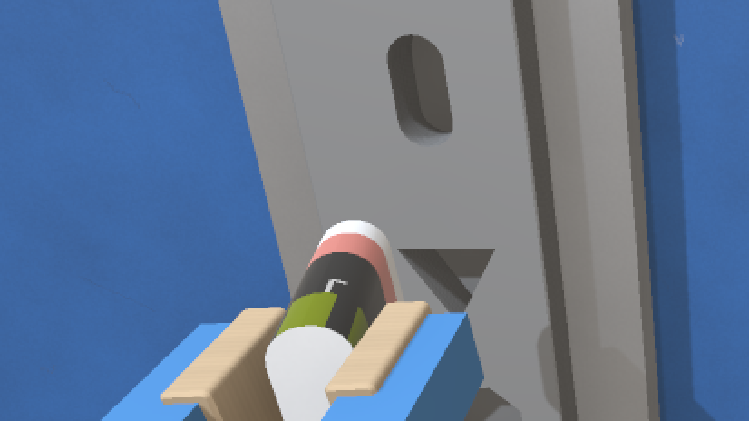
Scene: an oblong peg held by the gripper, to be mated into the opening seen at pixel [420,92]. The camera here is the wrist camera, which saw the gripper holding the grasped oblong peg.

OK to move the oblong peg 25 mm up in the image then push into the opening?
No. Tilt the oblong peg's tail end 16° left, pivoting on its tip. Turn it 3° clockwise, as seen from its tail end. Then make that move, and push it straight in.
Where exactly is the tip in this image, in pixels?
(364, 280)
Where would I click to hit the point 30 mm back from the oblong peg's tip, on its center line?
(334, 365)
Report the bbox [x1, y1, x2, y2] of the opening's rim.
[387, 35, 452, 146]
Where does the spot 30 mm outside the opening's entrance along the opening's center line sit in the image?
(354, 130)
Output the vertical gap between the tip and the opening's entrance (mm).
38 mm
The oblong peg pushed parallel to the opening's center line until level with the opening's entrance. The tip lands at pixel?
(441, 208)
